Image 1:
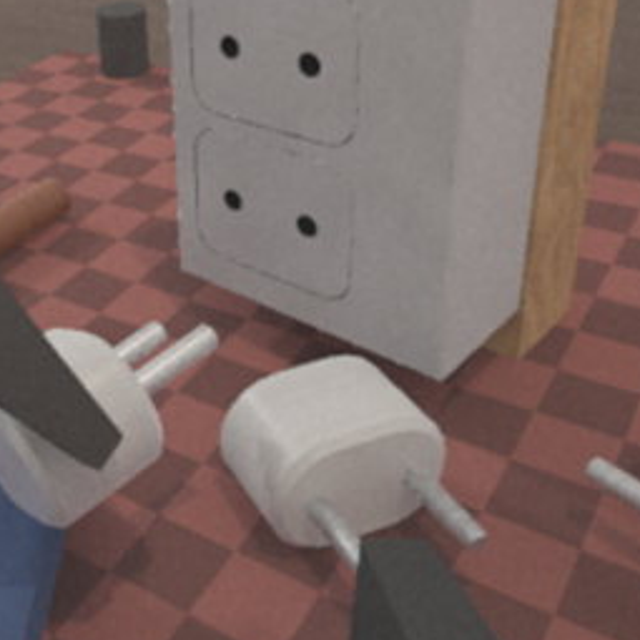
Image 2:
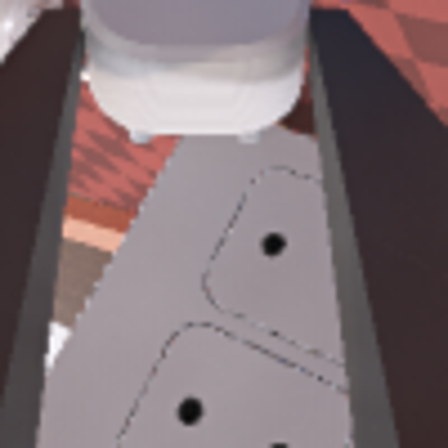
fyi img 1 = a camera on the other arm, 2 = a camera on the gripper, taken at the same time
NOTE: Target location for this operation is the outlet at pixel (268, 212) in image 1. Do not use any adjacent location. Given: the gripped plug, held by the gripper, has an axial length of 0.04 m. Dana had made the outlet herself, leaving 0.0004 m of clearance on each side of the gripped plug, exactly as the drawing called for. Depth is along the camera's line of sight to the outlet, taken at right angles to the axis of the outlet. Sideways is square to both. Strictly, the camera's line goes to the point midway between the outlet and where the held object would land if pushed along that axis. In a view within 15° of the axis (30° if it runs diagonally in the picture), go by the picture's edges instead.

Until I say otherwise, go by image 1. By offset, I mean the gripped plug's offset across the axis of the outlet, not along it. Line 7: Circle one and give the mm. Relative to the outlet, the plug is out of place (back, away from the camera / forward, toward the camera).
Forward, toward the camera, 10.6 mm
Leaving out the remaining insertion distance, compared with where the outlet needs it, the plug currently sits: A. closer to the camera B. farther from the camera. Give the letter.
A
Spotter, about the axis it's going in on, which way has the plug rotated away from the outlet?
Counterclockwise
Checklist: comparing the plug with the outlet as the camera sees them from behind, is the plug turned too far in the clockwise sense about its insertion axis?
No
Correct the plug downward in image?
No
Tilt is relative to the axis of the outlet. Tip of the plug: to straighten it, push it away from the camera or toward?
Away
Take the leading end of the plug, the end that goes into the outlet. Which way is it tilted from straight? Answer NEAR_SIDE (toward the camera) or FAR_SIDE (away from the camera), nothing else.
NEAR_SIDE
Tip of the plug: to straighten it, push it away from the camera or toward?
Away
